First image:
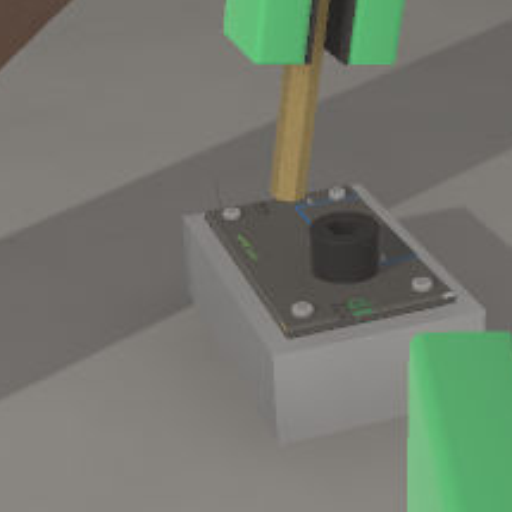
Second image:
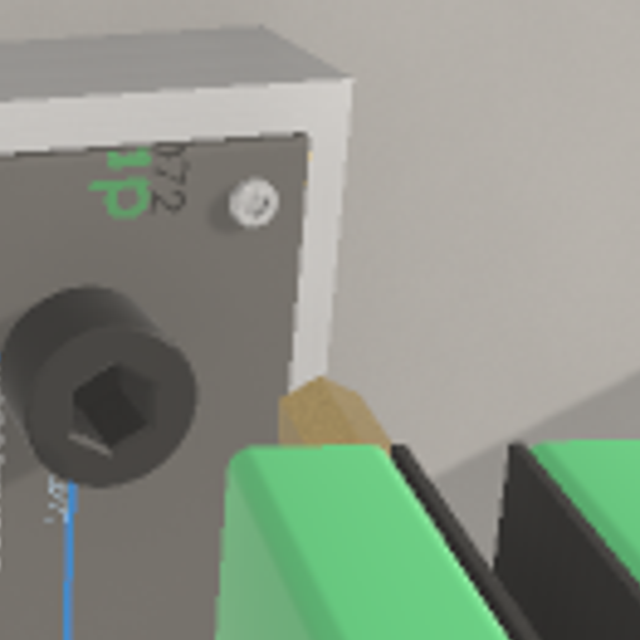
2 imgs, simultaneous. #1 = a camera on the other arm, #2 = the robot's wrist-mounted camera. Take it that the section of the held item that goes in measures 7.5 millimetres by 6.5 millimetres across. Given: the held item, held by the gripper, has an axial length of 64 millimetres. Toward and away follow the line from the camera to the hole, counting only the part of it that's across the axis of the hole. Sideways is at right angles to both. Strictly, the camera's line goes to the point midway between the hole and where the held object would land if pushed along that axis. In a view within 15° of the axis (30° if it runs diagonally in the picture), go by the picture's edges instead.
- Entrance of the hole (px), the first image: [344, 226]
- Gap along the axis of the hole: 0.011 m
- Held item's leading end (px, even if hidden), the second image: [317, 414]
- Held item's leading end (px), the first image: [287, 196]
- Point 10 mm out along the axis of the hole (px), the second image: [149, 457]
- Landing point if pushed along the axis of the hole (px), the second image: [266, 363]
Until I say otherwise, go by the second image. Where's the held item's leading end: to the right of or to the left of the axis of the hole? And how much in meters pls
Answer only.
0.013 m right
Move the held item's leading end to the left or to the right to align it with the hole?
Left
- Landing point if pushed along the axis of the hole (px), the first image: [289, 244]
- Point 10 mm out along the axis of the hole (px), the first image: [343, 184]
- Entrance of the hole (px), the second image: [112, 409]
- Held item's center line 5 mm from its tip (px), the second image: [332, 440]
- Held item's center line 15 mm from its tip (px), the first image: [295, 128]
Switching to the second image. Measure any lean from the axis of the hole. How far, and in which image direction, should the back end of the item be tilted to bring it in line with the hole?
7° to the right
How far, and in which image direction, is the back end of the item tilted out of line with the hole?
7° to the left
